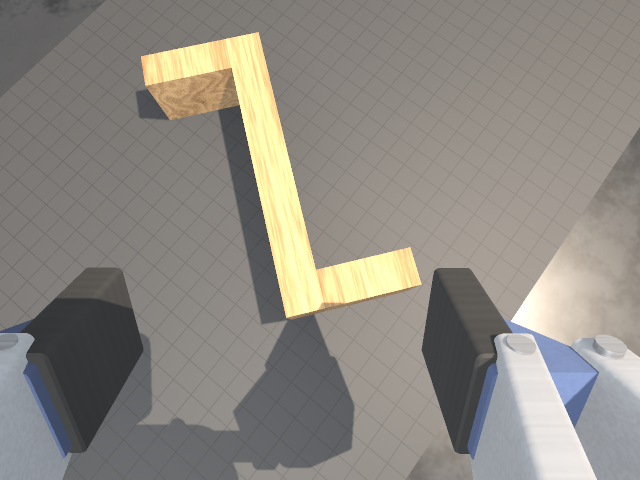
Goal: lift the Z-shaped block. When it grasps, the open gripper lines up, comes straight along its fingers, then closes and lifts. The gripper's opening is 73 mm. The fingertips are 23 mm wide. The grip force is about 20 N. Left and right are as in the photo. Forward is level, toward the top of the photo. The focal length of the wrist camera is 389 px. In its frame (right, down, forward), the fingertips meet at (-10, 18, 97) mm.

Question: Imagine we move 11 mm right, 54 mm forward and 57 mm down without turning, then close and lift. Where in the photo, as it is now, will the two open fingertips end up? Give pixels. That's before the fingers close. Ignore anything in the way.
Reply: (236, 188) and (408, 188)

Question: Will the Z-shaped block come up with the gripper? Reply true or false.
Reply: true

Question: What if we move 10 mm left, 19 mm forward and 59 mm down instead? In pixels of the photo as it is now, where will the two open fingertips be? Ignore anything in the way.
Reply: (183, 271) and (362, 271)

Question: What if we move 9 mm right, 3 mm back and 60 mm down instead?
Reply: (227, 326) and (411, 326)

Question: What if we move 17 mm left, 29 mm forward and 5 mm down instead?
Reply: (93, 207) and (355, 208)

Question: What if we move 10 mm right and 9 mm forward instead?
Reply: (179, 275) and (465, 276)

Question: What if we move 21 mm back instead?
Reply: (125, 403) and (432, 403)

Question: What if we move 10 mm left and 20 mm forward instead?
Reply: (105, 235) and (385, 235)
